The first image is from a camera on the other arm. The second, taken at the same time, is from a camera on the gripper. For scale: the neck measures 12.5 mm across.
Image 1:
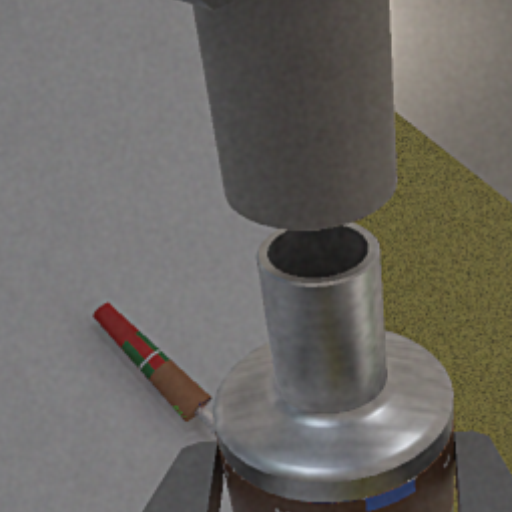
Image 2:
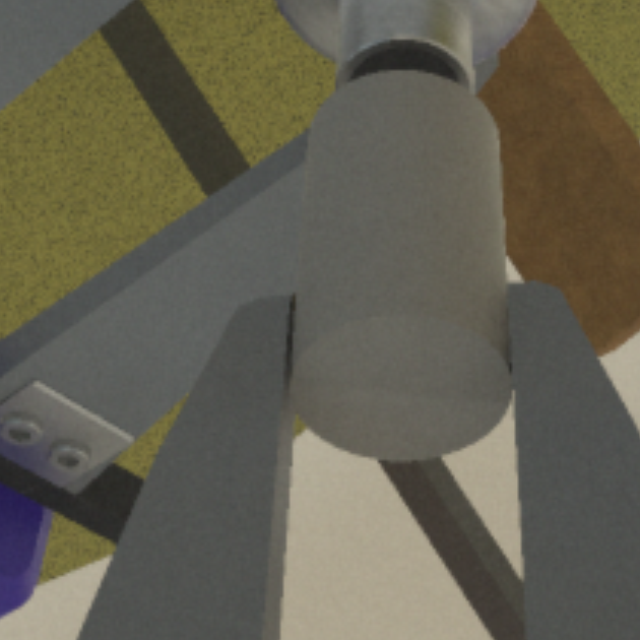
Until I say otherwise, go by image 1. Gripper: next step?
It's lined up and straight, so slide it straight on.
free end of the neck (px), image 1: (318, 249)
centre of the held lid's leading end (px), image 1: (311, 186)
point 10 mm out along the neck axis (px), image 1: (308, 158)
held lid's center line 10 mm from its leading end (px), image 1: (300, 86)
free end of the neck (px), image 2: (404, 93)
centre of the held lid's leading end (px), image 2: (404, 144)
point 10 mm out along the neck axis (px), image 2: (403, 166)
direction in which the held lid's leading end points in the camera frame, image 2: [-0.04, -0.72, 0.69]
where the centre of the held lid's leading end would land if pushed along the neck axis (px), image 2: (404, 93)
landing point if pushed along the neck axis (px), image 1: (318, 249)
